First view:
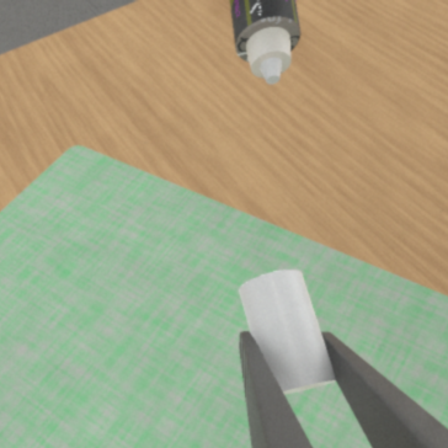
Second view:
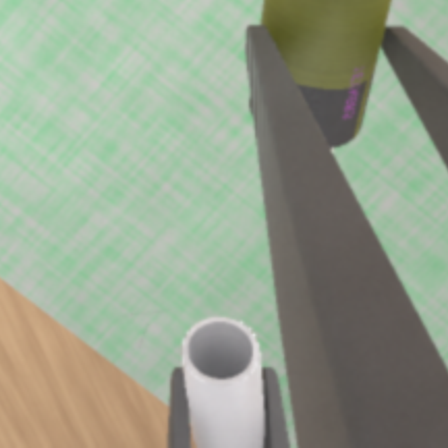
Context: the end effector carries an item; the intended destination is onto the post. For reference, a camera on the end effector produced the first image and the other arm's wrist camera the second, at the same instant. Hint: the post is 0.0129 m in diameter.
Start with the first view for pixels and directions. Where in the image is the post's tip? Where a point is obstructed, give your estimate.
(272, 79)
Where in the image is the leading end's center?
(269, 281)
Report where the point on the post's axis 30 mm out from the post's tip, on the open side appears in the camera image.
(286, 173)
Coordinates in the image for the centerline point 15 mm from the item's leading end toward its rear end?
(285, 334)
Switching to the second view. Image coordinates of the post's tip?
(294, 165)
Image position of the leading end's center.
(220, 349)
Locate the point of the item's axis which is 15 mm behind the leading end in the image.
(224, 392)
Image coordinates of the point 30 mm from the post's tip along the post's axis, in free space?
(273, 273)
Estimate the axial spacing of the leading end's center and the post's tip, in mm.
59.8
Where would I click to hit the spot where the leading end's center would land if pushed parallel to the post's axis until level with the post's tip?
(250, 151)
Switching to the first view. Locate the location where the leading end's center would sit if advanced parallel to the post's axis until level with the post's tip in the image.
(245, 89)
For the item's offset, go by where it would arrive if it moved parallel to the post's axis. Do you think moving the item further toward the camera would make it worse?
No
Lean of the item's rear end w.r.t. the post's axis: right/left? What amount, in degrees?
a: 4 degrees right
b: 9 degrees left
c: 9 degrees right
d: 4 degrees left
c
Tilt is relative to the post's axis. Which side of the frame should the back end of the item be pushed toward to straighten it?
Left
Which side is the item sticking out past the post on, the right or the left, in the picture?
left
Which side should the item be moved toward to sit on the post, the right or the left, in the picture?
right
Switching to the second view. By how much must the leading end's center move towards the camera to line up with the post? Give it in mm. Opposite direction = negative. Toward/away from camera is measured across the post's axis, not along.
0.9
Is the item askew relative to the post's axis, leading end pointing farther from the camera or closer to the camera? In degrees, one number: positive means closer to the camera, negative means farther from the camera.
0
